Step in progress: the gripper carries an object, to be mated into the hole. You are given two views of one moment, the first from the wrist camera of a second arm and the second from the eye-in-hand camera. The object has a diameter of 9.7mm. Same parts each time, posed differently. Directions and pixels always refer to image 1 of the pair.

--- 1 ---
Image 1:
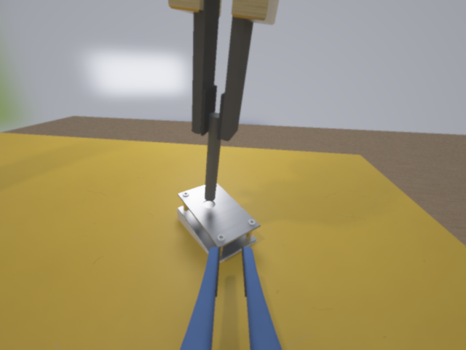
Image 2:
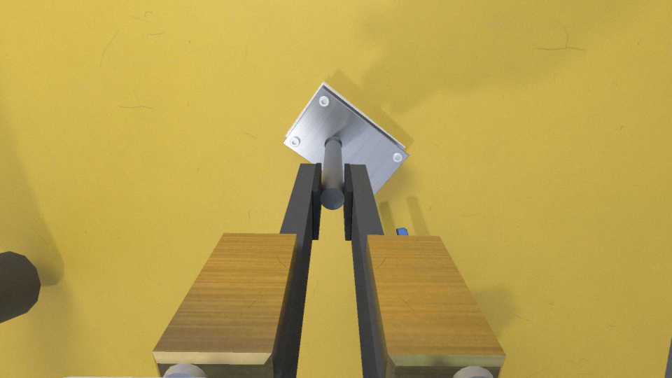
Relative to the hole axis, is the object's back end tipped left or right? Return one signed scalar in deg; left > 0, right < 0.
0
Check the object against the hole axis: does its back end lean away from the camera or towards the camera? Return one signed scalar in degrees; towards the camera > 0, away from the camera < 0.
0
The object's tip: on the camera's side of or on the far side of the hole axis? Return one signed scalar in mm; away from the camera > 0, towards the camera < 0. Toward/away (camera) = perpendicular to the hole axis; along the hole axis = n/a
0.0
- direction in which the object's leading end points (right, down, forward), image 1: [-0.12, 0.82, 0.57]
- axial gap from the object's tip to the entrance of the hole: 7.2 mm

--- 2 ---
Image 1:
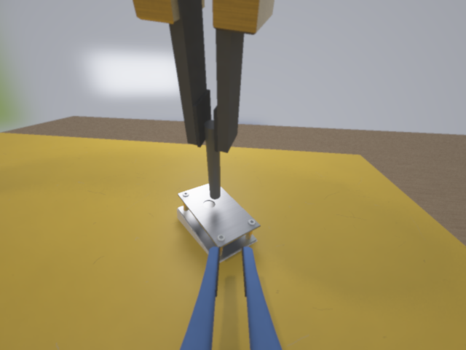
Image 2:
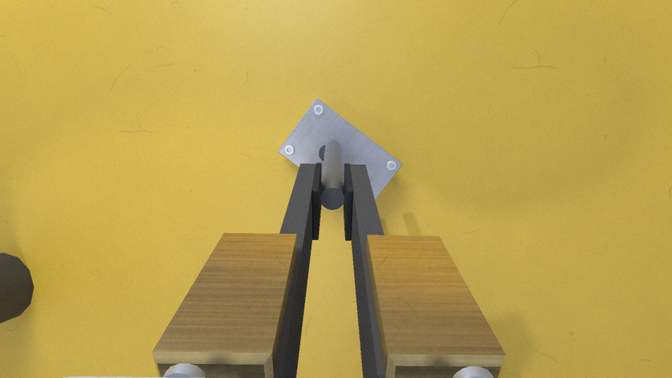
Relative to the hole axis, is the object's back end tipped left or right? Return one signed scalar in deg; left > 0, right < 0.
5
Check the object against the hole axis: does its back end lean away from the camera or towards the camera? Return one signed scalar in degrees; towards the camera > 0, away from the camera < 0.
14
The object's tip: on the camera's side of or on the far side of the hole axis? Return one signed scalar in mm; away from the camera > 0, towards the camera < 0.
2.2
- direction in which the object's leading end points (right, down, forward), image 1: [-0.03, 0.66, 0.75]
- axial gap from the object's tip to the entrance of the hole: 8.8 mm

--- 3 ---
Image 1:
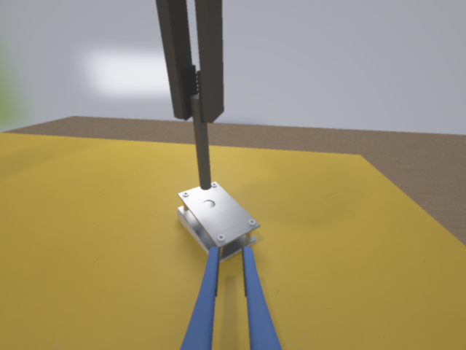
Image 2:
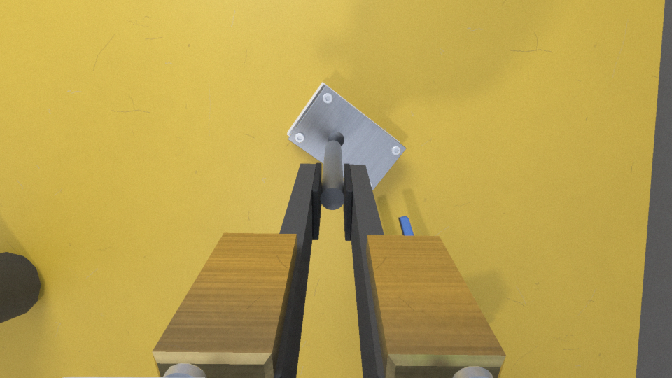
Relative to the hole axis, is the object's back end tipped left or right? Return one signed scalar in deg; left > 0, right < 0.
7
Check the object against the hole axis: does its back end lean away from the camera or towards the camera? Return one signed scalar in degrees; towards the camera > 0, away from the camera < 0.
1
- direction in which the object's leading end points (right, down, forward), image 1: [0.00, 0.81, 0.59]
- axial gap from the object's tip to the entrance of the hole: 18.6 mm

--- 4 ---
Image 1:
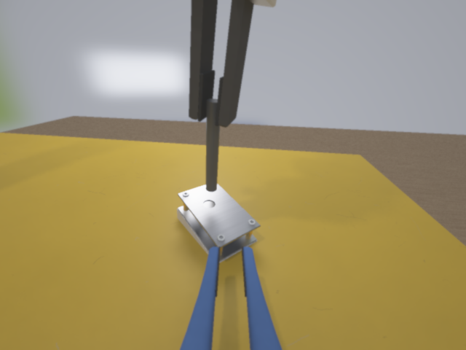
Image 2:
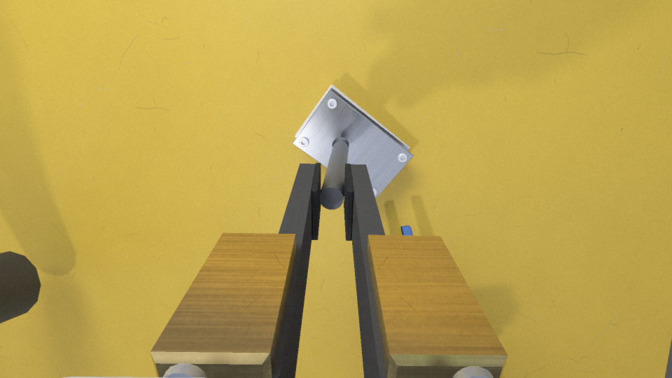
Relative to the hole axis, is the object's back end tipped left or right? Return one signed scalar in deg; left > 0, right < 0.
3
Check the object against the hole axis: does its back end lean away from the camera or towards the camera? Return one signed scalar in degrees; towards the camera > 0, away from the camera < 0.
-1
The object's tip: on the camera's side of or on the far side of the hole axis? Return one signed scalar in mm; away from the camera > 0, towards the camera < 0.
2.0
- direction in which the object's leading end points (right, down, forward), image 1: [-0.08, 0.83, 0.55]
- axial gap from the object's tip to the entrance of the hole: 15.6 mm

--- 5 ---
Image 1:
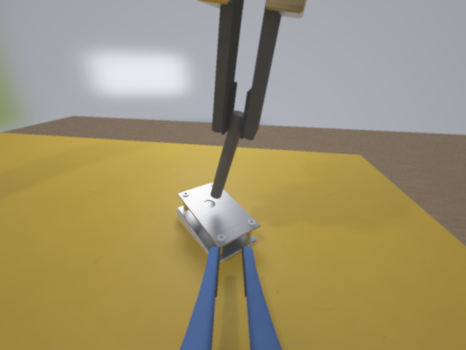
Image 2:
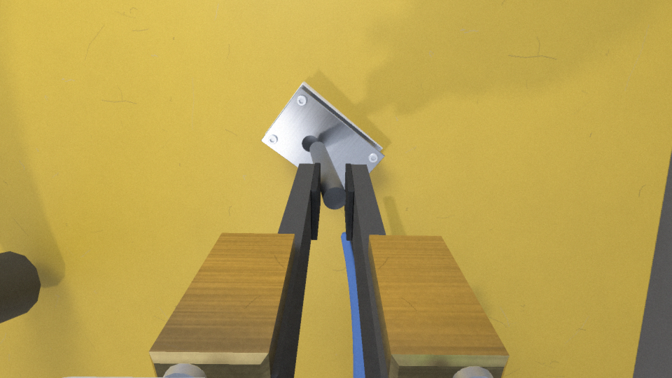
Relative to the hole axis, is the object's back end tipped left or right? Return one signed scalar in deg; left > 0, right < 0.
-8
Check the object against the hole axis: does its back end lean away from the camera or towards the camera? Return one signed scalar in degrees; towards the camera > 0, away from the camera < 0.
2
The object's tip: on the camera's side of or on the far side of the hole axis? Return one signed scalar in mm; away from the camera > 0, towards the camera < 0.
-1.6
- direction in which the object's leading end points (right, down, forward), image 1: [-0.26, 0.77, 0.58]
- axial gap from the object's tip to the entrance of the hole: 12.1 mm
